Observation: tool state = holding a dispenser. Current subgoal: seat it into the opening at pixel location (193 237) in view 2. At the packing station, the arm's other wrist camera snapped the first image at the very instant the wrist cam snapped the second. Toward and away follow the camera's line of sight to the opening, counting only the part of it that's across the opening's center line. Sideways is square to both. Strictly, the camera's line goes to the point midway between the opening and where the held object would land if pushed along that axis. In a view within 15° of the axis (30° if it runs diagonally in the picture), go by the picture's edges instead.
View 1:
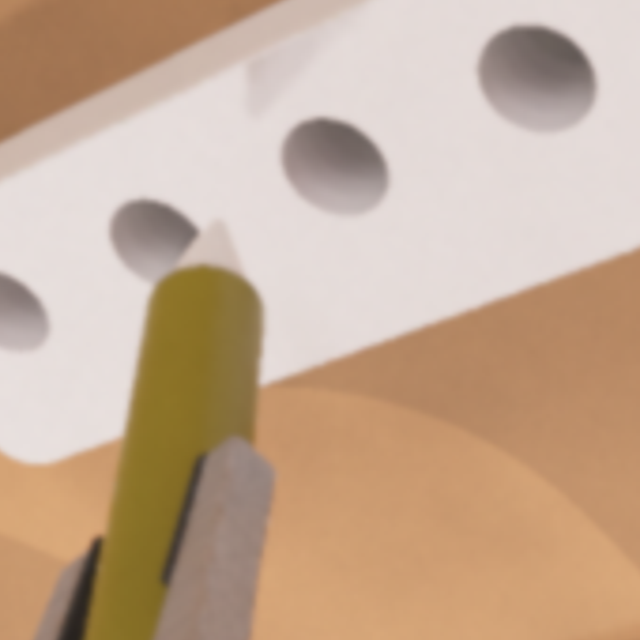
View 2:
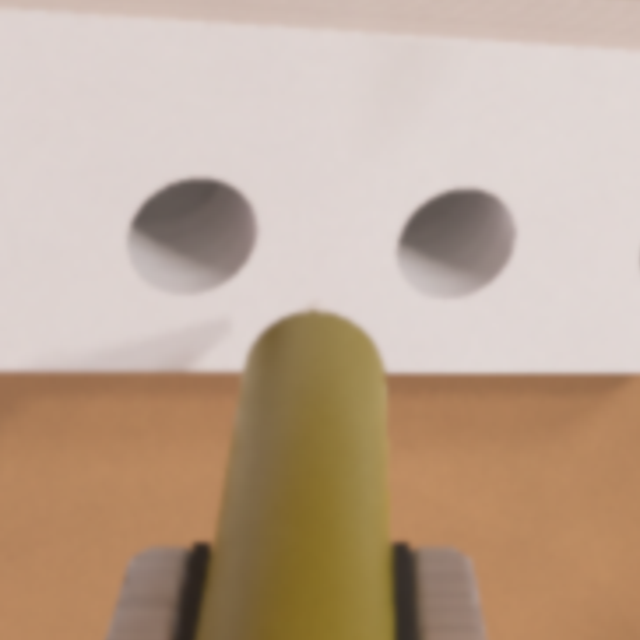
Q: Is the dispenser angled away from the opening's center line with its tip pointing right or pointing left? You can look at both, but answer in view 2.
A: Right
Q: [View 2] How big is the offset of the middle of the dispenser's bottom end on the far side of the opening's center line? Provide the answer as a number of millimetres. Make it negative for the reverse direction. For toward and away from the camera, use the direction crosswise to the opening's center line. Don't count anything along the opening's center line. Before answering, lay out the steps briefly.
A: View 2: tip at (318, 309), opening at (193, 237)
View 1: tip at (217, 226), opening at (334, 167)
Let g be the gap along the axis, d the offset away from view 2's camera, and s the offset to the right in view 2
s ≈ 8.1 mm
In view 2 it looks 10.5 mm out along the axis: 0.52 g + 0.86 d - 0.04 s = 10.5
In view 1 it looks 12.2 mm out along the axis: 0.63 g + 0.04 d + 0.77 s = 12.2
Solving: g = 9.0 mm, d = 7.1 mm
So: +7.1
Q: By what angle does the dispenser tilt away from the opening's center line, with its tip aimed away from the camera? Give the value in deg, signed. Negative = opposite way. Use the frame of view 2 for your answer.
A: +16
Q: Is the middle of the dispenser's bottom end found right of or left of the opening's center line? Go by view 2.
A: Right
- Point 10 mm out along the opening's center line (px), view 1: (300, 218)
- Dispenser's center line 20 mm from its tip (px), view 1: (202, 337)
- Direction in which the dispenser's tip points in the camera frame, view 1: [-0.04, -0.56, 0.83]
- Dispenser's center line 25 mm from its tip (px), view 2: (311, 422)
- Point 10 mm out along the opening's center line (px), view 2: (213, 291)
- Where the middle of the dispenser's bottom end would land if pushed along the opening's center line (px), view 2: (296, 261)
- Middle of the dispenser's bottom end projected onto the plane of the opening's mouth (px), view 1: (249, 182)
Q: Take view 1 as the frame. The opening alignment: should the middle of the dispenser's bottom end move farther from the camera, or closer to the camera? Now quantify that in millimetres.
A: 8.6 mm closer
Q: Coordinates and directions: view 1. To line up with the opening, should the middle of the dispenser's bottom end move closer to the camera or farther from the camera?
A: Closer
